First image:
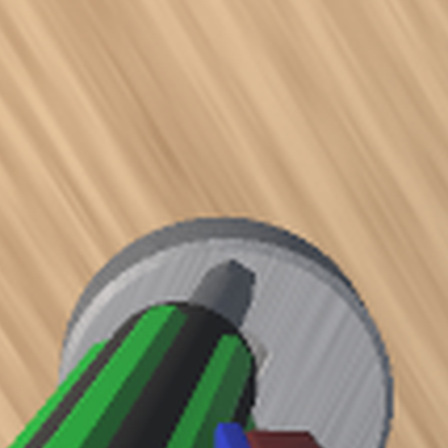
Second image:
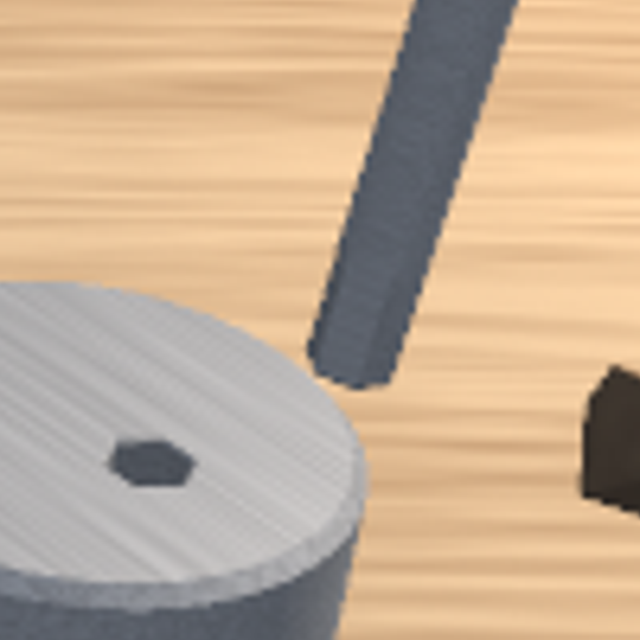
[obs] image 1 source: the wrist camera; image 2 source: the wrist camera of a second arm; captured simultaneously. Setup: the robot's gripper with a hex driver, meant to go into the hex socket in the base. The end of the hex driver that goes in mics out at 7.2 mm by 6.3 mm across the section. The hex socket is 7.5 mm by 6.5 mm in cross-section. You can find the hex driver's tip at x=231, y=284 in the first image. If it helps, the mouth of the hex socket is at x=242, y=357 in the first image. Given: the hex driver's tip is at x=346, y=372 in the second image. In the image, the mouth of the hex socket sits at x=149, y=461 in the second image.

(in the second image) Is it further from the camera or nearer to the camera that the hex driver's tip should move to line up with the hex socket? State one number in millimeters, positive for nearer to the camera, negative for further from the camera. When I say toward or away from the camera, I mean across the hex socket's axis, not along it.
-0.8
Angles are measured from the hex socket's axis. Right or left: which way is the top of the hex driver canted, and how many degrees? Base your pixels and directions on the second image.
Right, 5.6 degrees
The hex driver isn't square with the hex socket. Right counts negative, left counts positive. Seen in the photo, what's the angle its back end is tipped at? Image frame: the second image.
-5.6°
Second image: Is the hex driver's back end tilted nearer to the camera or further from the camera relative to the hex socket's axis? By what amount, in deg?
7.9 degrees further
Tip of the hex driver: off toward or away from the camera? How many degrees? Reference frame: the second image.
Toward, 7.9°
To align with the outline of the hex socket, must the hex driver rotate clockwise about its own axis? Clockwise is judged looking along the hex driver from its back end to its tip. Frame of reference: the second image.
yes
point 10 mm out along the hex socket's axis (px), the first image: x=247, y=377
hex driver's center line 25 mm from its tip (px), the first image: x=210, y=320
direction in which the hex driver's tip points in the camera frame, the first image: [0.22, -0.18, 0.96]
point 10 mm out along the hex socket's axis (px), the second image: x=167, y=359
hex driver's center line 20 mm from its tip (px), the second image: x=420, y=141
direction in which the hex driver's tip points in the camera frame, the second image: [-0.18, 0.87, 0.46]
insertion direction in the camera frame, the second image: [-0.05, 0.83, 0.56]
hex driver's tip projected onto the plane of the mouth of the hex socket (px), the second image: x=319, y=499
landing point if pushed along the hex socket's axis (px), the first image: x=225, y=263
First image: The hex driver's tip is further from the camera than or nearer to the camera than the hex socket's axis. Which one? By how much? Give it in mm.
14.0 mm nearer
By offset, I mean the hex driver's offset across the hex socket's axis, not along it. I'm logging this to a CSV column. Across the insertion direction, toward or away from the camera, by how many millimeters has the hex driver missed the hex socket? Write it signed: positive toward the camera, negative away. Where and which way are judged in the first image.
14.0
